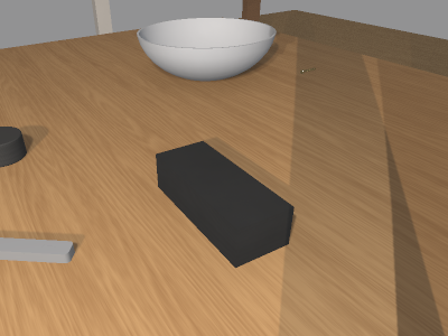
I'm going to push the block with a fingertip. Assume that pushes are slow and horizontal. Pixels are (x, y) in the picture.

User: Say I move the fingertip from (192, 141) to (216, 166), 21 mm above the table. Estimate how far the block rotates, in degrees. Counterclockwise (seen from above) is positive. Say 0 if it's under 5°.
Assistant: -9
